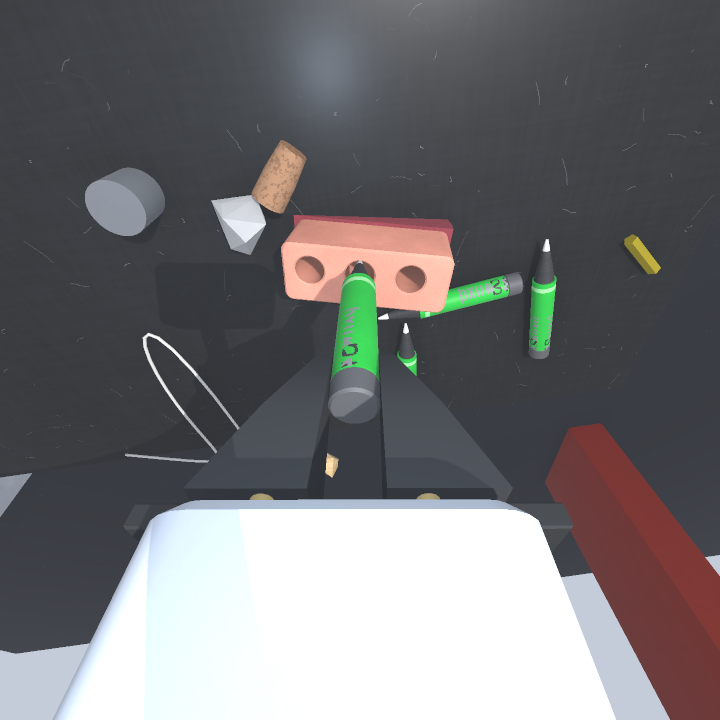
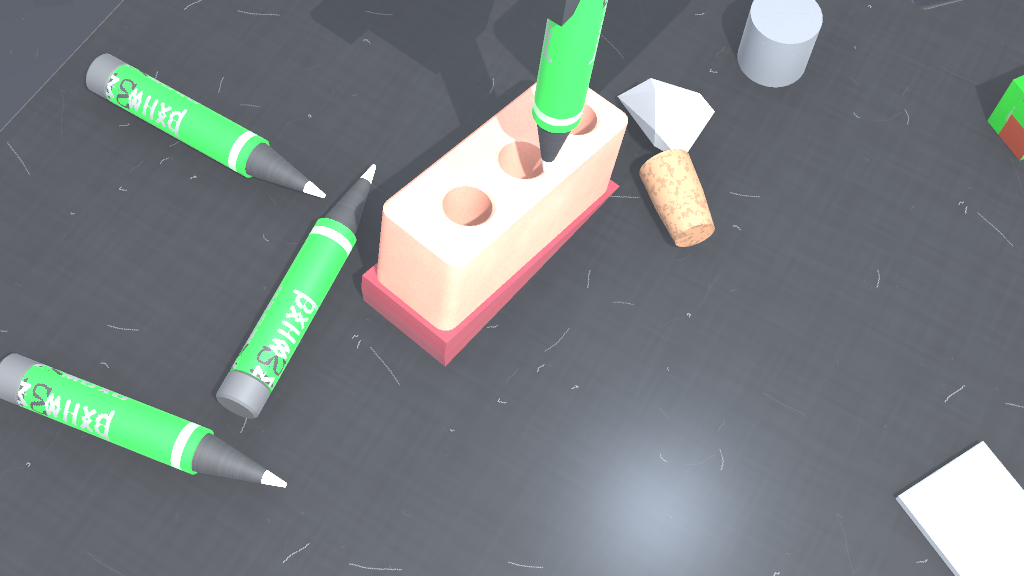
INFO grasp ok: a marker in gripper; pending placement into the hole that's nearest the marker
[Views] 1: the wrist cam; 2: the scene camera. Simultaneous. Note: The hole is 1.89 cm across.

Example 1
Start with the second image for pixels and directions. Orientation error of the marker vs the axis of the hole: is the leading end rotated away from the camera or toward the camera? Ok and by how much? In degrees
away, 5°
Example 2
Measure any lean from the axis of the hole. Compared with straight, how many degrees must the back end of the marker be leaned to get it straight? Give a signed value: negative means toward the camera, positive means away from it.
+5°
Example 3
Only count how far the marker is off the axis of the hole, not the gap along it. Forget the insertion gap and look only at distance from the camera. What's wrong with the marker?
Too close to the camera.
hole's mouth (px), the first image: x=359, y=275
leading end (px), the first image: x=359, y=261
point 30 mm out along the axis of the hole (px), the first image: x=354, y=299
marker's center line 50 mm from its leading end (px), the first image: x=358, y=302
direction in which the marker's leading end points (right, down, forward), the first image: [0.00, -0.63, 0.77]
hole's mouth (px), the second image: x=522, y=158
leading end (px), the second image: x=545, y=170
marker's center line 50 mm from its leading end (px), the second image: x=562, y=86
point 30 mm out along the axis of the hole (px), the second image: x=534, y=105
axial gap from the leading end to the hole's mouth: 2.2 mm
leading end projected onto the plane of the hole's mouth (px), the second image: x=544, y=173
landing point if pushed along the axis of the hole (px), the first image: x=360, y=259
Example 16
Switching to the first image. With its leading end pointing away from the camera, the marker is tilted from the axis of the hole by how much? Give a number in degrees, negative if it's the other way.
1
